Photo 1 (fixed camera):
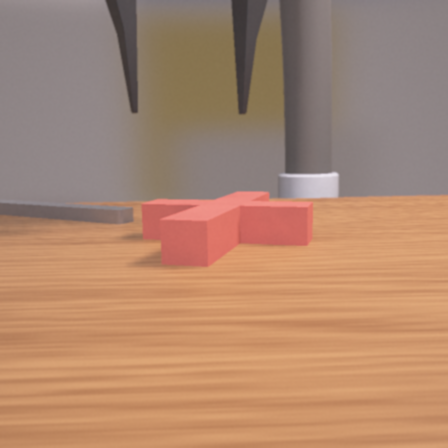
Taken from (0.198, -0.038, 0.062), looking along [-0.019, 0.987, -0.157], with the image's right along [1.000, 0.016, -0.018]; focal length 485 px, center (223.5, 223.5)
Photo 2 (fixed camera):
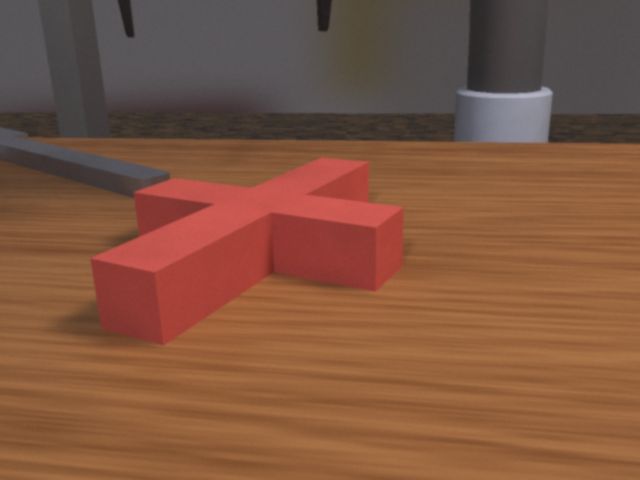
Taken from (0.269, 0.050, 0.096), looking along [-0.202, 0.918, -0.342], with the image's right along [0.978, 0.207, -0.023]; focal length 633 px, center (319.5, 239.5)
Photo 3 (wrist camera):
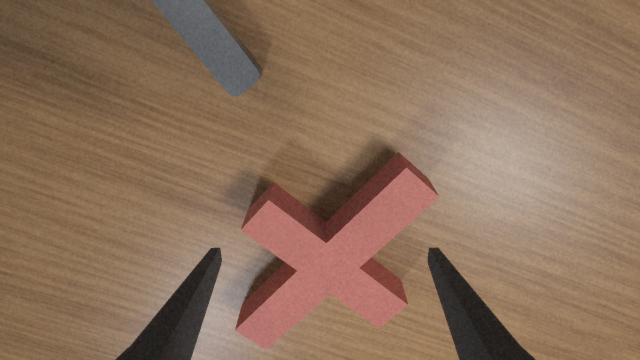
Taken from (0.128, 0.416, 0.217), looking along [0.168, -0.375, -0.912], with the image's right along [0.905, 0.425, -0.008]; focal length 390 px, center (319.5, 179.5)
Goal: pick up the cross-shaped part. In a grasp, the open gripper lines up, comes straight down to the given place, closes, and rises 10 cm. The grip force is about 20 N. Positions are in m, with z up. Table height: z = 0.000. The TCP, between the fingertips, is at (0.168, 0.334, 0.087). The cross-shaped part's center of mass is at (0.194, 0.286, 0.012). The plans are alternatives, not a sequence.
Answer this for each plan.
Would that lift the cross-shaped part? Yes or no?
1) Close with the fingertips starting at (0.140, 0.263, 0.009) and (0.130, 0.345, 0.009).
No
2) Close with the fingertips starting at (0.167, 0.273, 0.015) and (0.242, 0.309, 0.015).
Yes
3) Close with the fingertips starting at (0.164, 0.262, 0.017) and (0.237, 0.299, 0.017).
Yes
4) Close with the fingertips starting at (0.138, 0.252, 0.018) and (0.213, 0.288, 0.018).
No
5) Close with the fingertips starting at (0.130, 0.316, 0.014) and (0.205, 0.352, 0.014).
No
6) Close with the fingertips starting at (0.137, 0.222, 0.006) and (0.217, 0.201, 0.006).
Yes
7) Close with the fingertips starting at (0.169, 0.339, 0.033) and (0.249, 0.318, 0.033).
No
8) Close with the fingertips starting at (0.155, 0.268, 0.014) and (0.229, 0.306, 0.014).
Yes
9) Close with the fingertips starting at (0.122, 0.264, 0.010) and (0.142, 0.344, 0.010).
No
